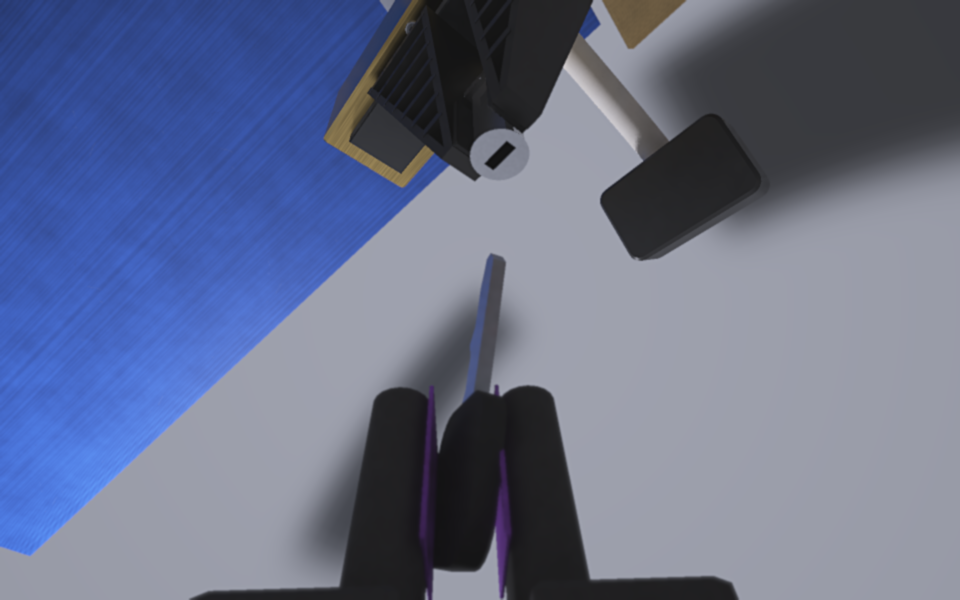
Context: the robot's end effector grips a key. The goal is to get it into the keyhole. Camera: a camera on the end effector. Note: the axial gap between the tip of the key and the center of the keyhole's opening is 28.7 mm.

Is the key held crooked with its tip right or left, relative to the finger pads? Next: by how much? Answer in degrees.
9° right
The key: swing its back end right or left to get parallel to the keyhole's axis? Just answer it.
right
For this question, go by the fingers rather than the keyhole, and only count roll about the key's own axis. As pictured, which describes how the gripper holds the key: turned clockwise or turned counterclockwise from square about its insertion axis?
It's held turned clockwise from square.
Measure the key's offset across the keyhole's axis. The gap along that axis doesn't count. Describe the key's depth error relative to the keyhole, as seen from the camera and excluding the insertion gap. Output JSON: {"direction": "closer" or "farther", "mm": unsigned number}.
{"direction": "farther", "mm": 2.7}
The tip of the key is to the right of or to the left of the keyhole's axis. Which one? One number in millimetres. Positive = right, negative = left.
-2.7
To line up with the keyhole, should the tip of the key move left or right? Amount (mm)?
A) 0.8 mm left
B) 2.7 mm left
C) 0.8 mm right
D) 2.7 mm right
D
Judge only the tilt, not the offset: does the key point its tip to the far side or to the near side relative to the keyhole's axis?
near side
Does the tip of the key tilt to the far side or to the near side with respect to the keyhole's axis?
near side
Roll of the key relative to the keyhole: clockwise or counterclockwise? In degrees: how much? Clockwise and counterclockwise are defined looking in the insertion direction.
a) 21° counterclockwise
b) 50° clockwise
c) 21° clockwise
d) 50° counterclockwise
a
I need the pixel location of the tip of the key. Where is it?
[494, 258]
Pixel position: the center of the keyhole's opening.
[499, 155]
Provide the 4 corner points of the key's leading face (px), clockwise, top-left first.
[490, 252], [502, 256], [498, 263], [486, 259]
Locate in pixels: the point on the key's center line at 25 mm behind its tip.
[477, 380]
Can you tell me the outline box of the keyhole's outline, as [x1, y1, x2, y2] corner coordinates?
[483, 140, 516, 170]
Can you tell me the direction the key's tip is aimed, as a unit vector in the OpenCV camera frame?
[0.13, -0.84, 0.53]
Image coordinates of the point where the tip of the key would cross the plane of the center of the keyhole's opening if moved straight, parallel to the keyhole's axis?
[488, 167]
